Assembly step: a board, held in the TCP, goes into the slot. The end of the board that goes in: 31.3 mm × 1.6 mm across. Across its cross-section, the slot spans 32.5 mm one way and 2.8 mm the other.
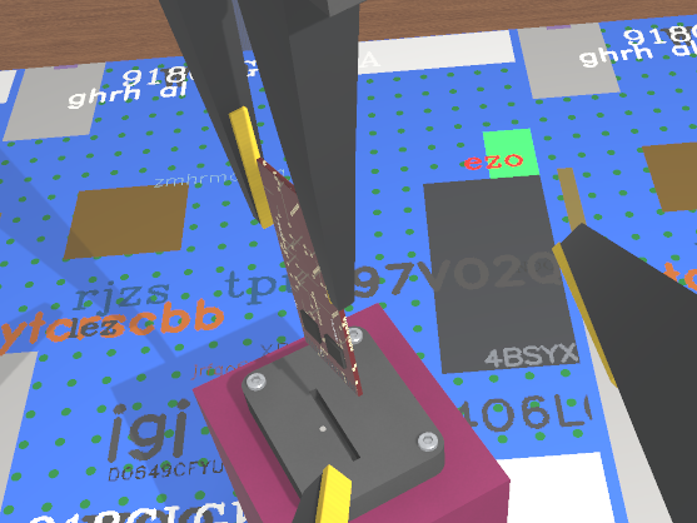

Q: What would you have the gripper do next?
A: Tilt the board's tail end 2° to the right and 8° nearer to the camera, pivoting on its tip. Turn it 6° clockwise, as seen from its tail end. Move the board 3.4 mm to the left and 0.8 mm nearer to the camera. Then guide it straight in.
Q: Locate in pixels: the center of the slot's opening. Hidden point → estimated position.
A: x=334, y=423
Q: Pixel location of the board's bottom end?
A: x=333, y=367
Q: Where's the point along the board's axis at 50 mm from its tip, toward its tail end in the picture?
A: x=301, y=239
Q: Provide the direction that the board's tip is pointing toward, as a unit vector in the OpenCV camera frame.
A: [0.11, 0.69, 0.72]
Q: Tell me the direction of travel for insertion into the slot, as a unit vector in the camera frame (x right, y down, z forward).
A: [0.05, 0.60, 0.80]
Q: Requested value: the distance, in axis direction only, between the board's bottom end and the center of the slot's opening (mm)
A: 29.2 mm
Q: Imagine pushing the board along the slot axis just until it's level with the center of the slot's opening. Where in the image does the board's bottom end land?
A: x=343, y=419
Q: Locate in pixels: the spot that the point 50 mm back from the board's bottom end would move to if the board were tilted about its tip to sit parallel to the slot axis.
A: x=311, y=254
